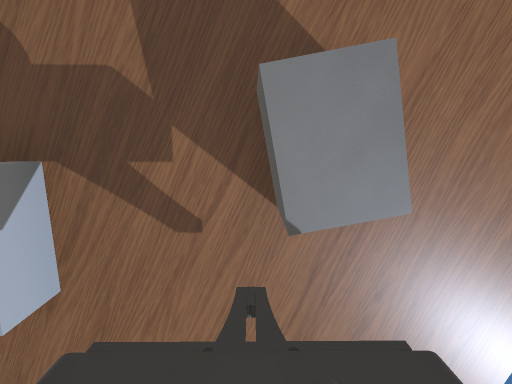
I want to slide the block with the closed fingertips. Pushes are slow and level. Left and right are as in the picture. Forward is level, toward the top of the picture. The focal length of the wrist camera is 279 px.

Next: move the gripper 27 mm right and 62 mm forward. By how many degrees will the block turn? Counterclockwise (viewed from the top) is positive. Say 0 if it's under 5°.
0

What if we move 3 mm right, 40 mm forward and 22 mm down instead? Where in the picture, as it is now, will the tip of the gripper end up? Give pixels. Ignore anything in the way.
[255, 221]

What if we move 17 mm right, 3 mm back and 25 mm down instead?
[274, 278]

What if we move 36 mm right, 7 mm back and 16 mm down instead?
[303, 289]
